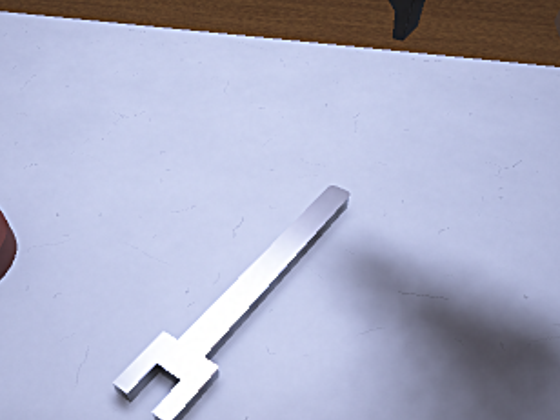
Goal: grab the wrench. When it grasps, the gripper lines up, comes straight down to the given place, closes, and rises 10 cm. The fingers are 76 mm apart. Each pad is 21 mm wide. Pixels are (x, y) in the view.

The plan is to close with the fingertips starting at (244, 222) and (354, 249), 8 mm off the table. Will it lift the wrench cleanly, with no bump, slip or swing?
Yes.
